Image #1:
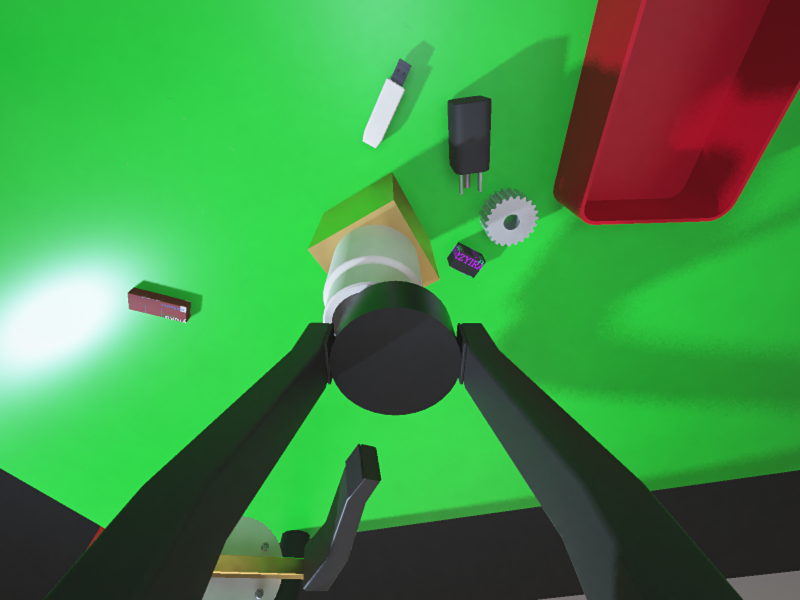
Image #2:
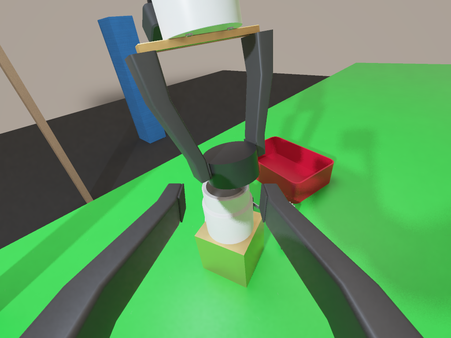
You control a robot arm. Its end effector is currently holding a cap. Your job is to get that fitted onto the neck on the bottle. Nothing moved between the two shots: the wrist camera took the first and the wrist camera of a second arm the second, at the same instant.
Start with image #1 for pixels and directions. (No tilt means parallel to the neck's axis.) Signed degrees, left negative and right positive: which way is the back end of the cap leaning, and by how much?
-2°

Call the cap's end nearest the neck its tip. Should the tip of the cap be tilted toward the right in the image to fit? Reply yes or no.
no

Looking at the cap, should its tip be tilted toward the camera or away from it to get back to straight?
toward

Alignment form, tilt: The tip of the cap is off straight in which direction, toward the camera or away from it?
The tip is off straight by 9° away from the camera.

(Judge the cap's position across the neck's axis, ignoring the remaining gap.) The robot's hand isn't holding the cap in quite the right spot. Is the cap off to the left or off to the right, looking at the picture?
It's off to the right.

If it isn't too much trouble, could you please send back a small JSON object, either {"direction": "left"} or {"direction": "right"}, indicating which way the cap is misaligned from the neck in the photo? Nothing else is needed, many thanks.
{"direction": "right"}

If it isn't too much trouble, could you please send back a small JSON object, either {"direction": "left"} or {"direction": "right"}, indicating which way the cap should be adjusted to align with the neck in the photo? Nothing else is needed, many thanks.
{"direction": "left"}
